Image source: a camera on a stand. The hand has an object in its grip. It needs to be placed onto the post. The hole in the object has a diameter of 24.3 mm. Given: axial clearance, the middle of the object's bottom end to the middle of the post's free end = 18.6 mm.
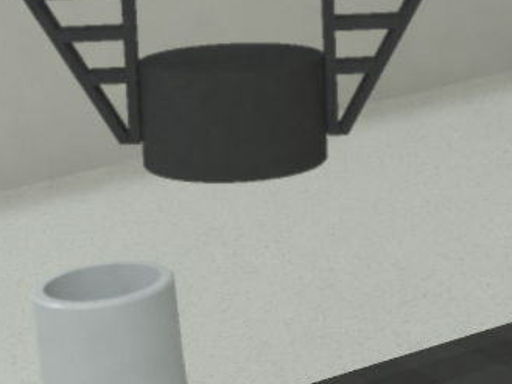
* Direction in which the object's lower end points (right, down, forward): [0.04, 0.99, 0.12]
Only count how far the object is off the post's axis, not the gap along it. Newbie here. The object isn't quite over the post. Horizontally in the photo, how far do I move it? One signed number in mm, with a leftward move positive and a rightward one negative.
+22.2 mm
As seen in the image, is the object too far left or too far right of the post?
Too far right
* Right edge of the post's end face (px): (171, 273)
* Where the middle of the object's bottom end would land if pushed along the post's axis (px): (248, 282)
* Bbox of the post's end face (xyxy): [33, 260, 170, 304]
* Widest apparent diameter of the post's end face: 139 px
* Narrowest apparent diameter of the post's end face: 41 px
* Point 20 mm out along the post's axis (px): (87, 156)
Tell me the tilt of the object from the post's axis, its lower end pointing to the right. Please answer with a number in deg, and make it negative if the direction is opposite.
-3
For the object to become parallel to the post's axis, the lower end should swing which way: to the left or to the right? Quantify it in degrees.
3° right
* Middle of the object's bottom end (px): (235, 161)
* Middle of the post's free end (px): (102, 281)
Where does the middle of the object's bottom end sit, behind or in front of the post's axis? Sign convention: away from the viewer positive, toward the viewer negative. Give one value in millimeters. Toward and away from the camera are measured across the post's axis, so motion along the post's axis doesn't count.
-9.4
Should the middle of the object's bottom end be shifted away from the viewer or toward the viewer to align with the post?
Away
